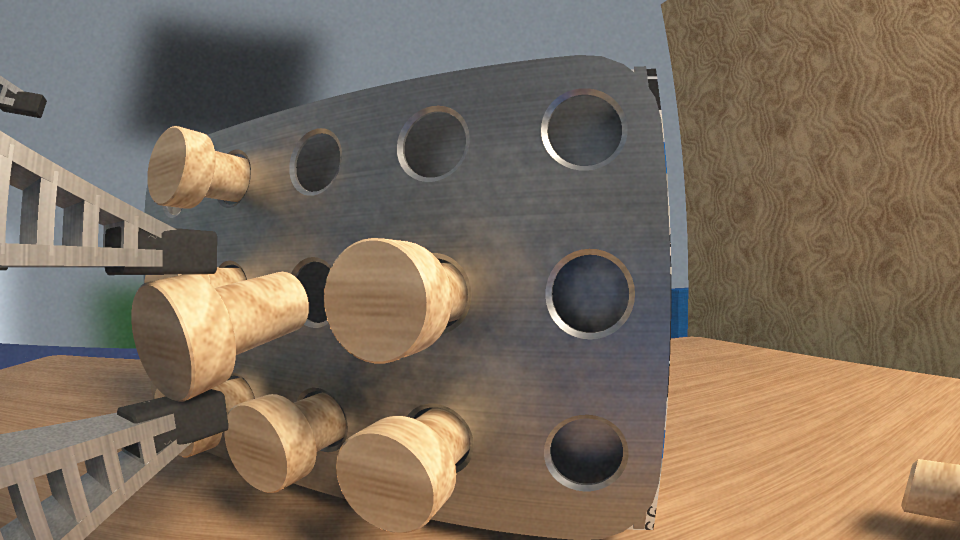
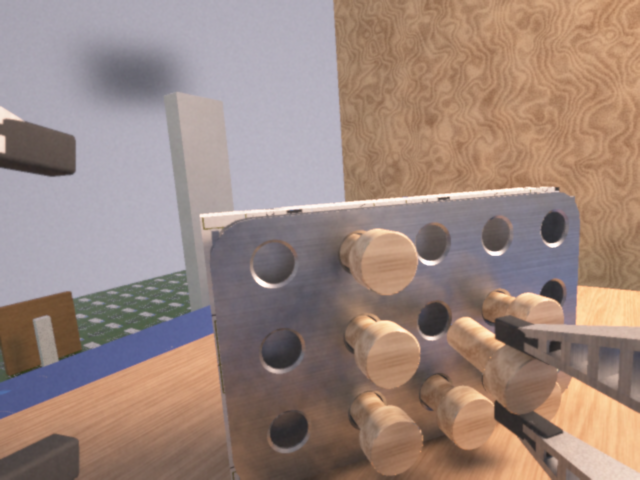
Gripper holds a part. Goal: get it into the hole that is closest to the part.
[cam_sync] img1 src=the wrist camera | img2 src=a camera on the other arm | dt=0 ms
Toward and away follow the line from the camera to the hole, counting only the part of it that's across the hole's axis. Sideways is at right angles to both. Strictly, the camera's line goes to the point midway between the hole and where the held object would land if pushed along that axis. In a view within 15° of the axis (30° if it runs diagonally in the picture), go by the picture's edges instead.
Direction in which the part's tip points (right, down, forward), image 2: [-0.31, -0.28, 0.91]
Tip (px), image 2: [459, 331]
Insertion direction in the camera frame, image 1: [0.32, 0.00, 0.95]

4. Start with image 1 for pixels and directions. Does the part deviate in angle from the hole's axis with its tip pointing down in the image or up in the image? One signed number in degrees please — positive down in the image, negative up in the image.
-9

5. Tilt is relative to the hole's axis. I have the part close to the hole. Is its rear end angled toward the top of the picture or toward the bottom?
Bottom
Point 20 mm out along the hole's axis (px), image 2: [461, 334]

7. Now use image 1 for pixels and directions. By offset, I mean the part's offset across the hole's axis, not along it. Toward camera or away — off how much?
3.5 mm toward the camera.

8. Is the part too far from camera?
No
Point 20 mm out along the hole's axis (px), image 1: [264, 295]
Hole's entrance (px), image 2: [434, 320]
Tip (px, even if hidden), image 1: [290, 300]
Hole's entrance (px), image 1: [312, 292]
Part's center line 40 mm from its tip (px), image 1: [164, 341]

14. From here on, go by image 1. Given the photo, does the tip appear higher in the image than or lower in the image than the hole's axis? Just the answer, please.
Lower

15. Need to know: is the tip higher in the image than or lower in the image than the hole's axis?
Lower
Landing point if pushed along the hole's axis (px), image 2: [440, 321]

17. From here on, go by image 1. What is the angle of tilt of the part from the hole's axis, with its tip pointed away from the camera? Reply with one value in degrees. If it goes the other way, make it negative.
-1

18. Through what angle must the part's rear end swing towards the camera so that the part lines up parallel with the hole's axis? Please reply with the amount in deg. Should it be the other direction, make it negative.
+1
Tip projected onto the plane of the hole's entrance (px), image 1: [322, 297]
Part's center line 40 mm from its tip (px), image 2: [528, 383]

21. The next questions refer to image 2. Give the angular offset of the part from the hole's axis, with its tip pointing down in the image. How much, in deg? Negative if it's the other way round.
-8

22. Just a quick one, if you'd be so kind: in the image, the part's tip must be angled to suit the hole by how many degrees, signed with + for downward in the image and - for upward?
+8°
